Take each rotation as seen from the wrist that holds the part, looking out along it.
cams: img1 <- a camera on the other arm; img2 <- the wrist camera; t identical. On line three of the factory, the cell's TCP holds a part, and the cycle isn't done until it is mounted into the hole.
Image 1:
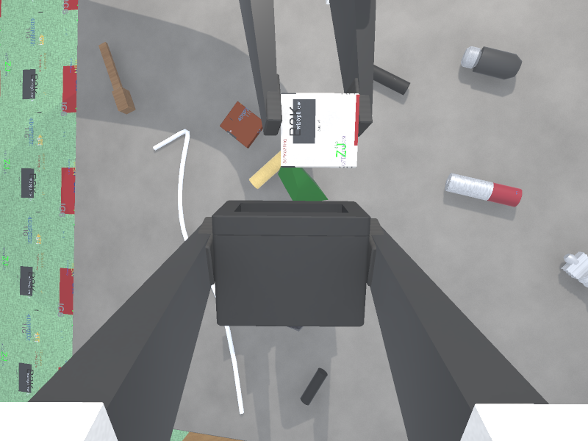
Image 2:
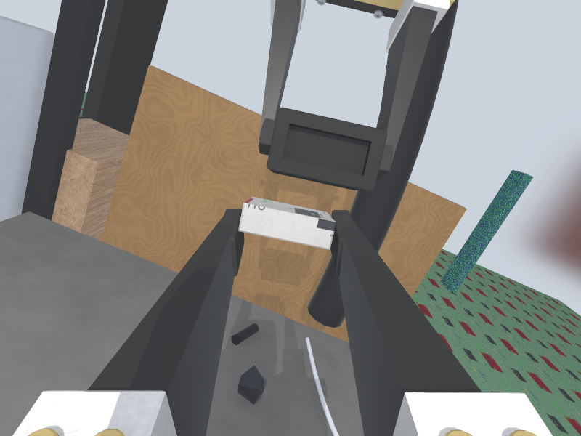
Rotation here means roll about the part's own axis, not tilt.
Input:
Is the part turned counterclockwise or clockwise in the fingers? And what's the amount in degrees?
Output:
Clockwise, 11°
